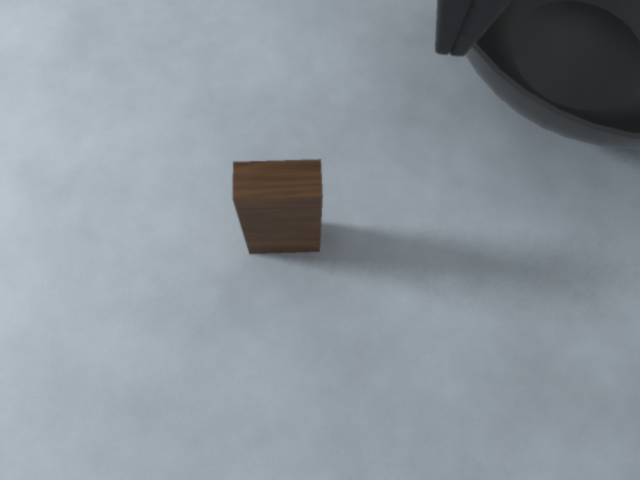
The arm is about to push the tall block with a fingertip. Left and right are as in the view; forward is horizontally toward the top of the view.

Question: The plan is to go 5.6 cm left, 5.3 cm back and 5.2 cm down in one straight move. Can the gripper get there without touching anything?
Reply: Yes.
